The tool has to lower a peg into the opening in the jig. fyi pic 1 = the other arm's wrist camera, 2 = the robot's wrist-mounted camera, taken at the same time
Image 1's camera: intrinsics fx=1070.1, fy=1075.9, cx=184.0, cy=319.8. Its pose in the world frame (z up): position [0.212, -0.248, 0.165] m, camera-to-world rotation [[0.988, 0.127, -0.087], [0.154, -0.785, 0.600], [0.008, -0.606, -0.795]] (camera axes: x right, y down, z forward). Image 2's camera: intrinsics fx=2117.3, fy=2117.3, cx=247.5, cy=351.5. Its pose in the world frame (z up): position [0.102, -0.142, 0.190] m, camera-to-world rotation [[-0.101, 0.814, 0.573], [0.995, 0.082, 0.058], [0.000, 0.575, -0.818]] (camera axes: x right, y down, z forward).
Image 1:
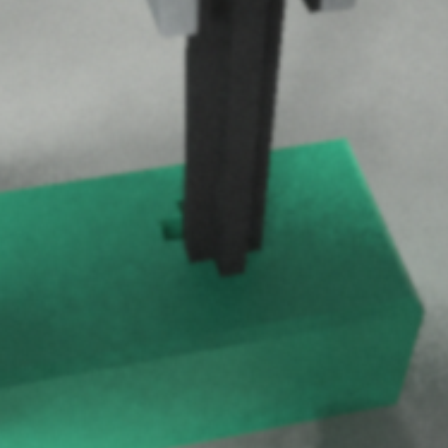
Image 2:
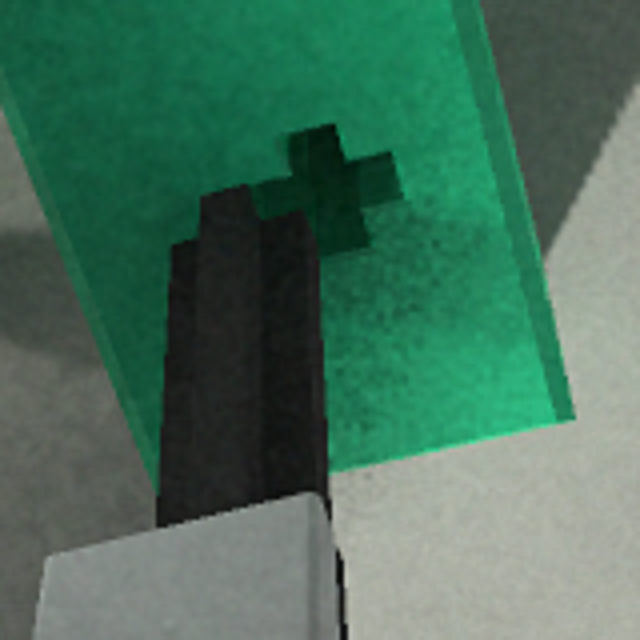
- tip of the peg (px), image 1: [222, 247]
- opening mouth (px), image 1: [199, 222]
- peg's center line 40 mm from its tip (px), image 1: [232, 52]
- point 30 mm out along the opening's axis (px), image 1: [203, 85]
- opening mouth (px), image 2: [326, 195]
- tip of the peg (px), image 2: [244, 246]
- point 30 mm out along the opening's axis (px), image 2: [338, 397]
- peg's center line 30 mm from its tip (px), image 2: [244, 455]
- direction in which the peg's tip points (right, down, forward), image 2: [0.00, -0.58, 0.82]
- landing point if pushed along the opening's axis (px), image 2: [244, 234]
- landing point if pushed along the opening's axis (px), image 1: [221, 255]
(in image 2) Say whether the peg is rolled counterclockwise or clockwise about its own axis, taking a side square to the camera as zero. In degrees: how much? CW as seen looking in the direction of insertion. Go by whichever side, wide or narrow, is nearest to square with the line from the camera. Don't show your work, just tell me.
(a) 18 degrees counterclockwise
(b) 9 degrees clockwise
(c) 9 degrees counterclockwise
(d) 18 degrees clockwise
a
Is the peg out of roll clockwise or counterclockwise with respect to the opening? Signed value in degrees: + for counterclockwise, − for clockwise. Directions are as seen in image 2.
2
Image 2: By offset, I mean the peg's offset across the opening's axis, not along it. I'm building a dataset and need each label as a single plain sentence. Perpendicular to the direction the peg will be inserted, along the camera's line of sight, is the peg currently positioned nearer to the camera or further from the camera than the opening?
It is positioned further from the camera.
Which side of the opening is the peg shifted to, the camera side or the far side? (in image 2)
The far side, 3.8 mm.
